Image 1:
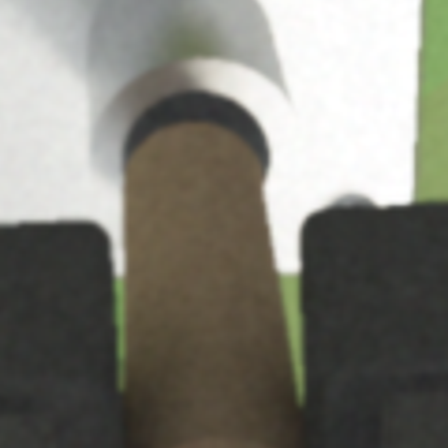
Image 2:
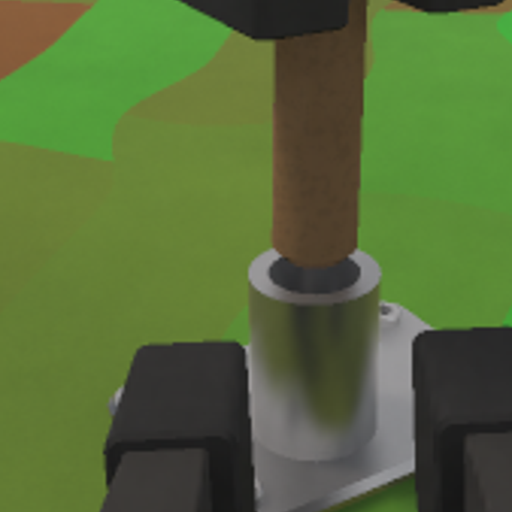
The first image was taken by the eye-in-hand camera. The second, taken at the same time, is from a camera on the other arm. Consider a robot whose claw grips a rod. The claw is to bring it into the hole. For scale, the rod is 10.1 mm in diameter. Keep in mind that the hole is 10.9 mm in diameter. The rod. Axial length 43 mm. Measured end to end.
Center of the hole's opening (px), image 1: (196, 160)
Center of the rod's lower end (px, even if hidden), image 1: (192, 180)
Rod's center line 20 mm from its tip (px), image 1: (204, 318)
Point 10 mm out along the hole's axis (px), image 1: (205, 223)
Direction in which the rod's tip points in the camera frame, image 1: [-0.03, -0.25, 0.97]
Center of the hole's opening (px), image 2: (314, 271)
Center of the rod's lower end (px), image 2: (314, 254)
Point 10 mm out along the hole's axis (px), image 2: (314, 193)
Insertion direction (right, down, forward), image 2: [0.00, 0.94, 0.34]
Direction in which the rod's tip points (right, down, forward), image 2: [-0.03, 0.94, 0.34]
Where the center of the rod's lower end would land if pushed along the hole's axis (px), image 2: (314, 268)
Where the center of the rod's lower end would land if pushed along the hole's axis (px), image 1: (191, 169)
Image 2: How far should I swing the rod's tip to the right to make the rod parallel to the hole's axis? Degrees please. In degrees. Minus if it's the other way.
1
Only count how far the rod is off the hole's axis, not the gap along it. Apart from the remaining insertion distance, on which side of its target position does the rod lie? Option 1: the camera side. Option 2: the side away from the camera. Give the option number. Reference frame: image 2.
2
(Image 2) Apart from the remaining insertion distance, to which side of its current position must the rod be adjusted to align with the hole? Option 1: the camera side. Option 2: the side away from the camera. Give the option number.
1
